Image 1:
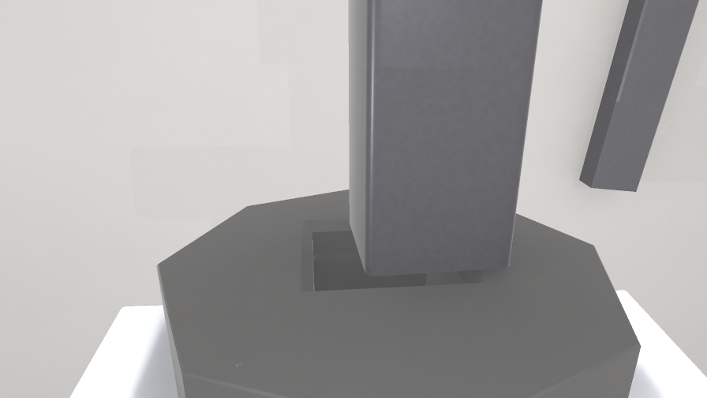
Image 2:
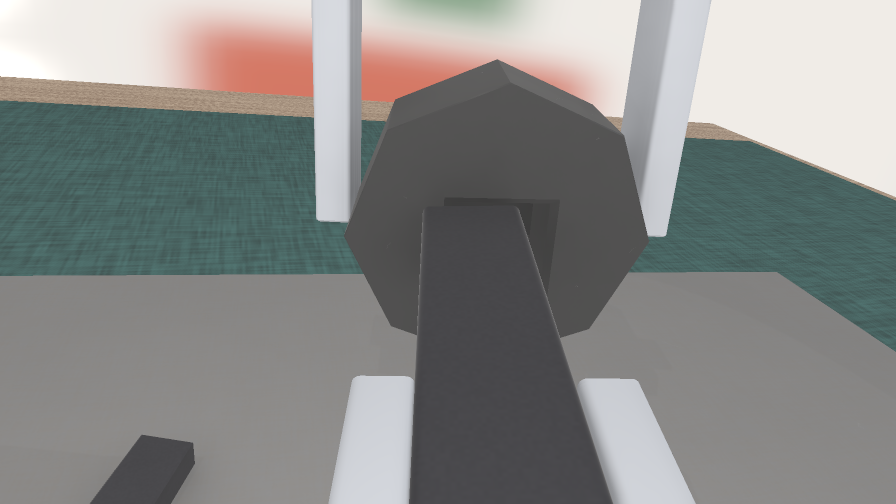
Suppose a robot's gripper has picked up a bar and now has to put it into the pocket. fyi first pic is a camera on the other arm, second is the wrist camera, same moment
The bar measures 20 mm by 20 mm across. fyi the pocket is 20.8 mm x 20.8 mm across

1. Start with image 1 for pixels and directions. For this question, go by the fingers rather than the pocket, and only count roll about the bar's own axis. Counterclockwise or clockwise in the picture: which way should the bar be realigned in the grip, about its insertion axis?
clockwise
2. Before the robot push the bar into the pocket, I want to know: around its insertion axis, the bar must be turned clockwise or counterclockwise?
Clockwise
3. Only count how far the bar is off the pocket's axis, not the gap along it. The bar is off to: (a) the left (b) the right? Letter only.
b
